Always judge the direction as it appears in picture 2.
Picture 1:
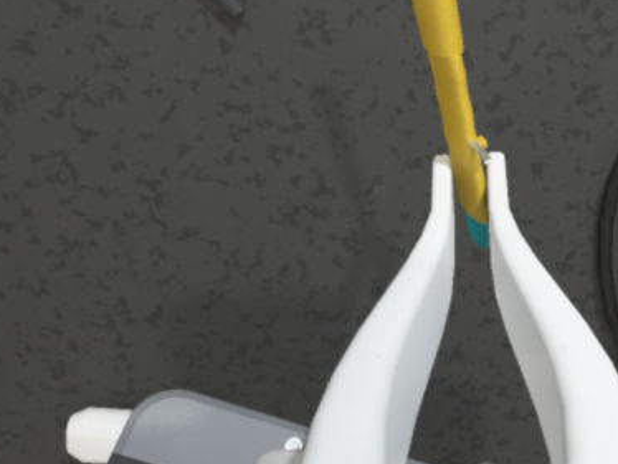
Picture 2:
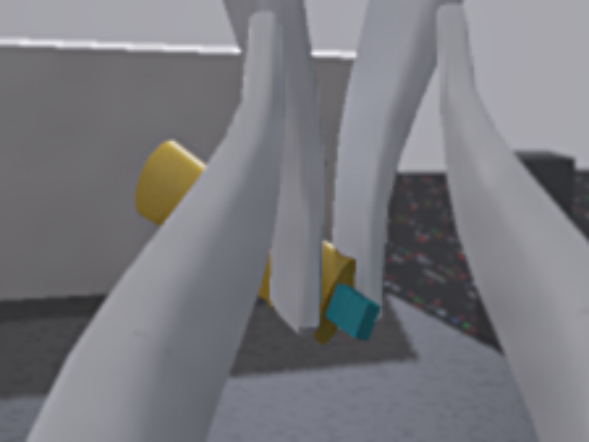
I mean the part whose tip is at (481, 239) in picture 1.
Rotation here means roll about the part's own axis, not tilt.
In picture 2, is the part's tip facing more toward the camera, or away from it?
Toward
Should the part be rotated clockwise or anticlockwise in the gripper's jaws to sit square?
Anticlockwise
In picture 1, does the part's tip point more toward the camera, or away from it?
Away
